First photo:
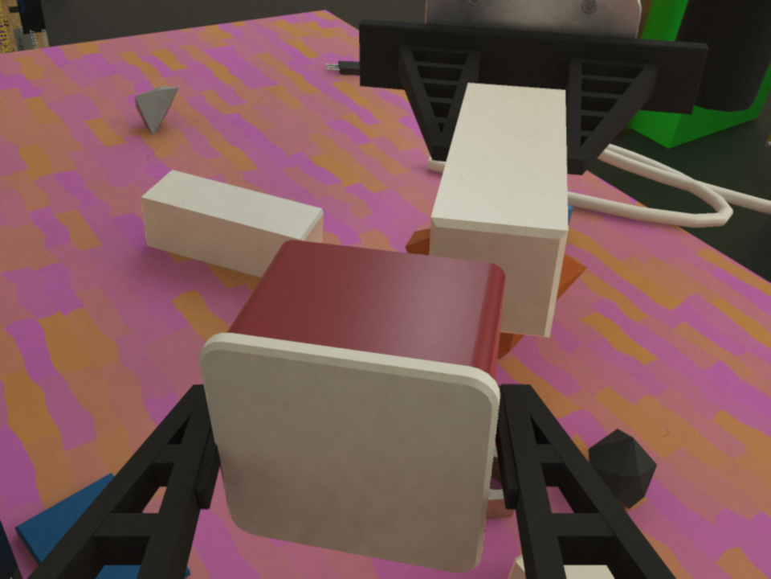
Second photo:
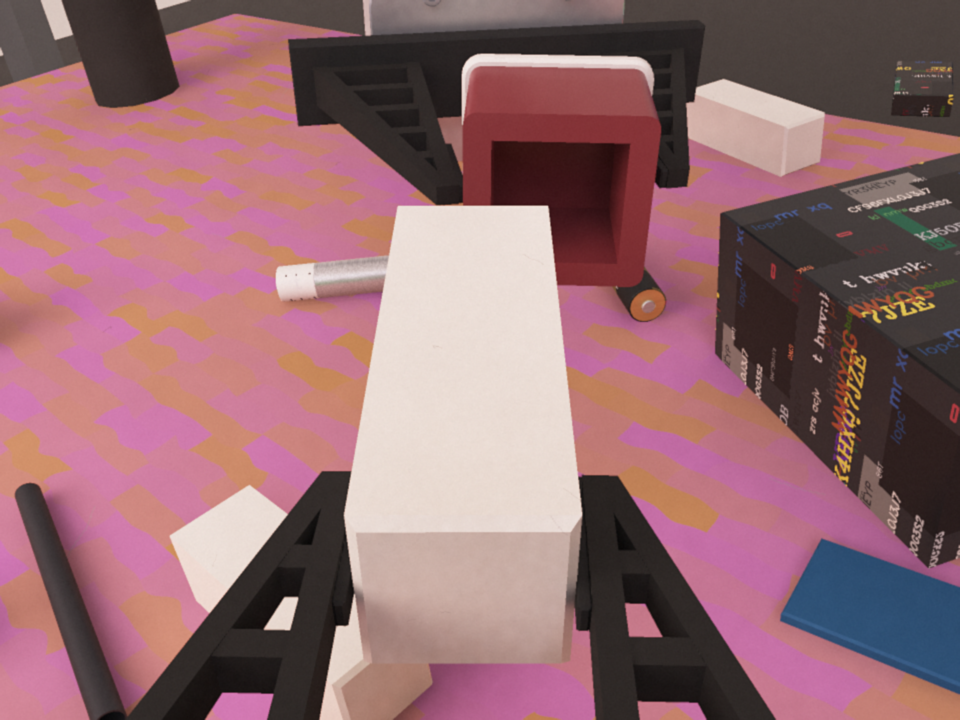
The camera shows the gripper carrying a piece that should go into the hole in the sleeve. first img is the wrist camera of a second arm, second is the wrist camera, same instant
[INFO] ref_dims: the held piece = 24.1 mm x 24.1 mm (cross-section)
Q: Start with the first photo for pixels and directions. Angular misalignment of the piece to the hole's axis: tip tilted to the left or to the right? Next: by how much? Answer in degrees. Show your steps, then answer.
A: Tip at [492, 283]
50 mm back along its center line: [507, 164]
If it were straight, that would be at [513, 165]
The difference has a component of 6.5 px to the left
At about 4.22 px/mm, that's 6.5 / 4.22 = 1.5 mm
Its rear end leans asin(1.5 / 50) = 2° that way, so its tip points to the right
So: Right, 2°
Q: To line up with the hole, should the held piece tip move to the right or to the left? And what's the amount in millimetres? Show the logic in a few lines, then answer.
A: Tip at [492, 283], hole at [389, 341]
Gap along the axis ≈ 21.6 mm
Pushed straight in, it lands at [478, 358]
Its miss has a component of 89.9 px to the right
Scale that way ≈ 6.16 px/mm
Offset = 89.9 / 6.16 = 14.6 mm
So: Left, 14.6 mm
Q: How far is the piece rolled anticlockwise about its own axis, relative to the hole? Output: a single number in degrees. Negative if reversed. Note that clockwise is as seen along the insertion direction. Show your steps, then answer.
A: Across its tip, its midline runs from [433, 276] to [551, 290]
Matched to the hole, that would run from [433, 277] to [551, 289]
So it's rolled about 1° anticlockwise
So: 1
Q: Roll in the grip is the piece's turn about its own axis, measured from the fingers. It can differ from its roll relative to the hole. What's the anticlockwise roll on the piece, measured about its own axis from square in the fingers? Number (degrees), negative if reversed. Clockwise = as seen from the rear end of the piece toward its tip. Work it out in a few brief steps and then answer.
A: Across its tip, its midline runs from [433, 276] to [551, 290]
Square in the fingers, that would run from [433, 276] to [551, 290]
So it's rolled about 0°
So: 0
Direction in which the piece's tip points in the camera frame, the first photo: [-0.18, 0.57, -0.80]
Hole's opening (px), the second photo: [557, 204]
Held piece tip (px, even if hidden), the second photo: [473, 267]
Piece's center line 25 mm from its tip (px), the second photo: [471, 353]
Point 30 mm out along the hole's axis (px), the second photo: [562, 290]
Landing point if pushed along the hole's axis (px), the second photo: [479, 208]
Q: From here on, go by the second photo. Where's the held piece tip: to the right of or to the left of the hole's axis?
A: Left
